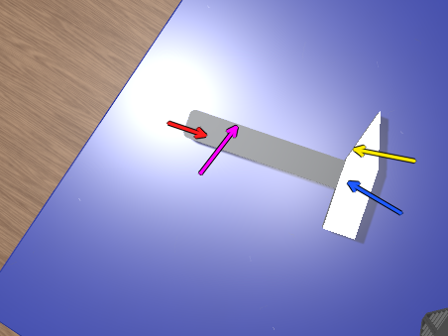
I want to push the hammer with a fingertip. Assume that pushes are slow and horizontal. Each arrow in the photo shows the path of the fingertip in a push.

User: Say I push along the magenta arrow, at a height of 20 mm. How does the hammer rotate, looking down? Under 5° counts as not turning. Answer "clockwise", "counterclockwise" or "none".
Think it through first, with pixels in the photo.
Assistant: The push goes from (200, 173) to (235, 127).
In the photo, it goes mostly up.
The center of mass is at (347, 181).
The push's line passes left of the center of mass.
Pushing up, left of the center of mass, turns it clockwise.
Answer: clockwise
